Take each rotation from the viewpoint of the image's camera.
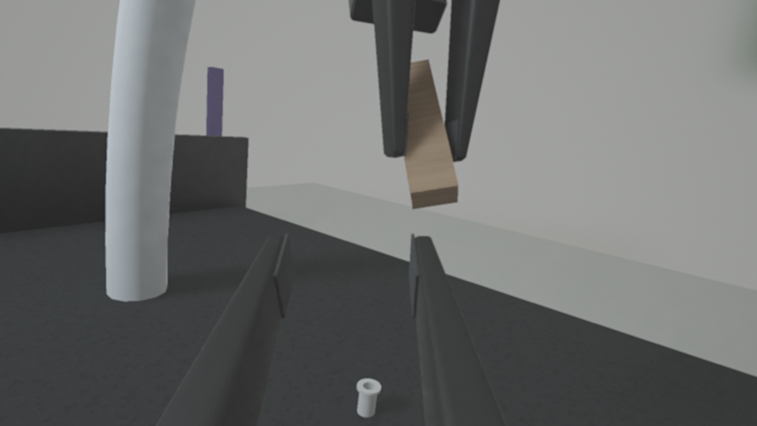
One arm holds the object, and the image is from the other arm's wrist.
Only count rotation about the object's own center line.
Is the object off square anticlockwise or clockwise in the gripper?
Anticlockwise
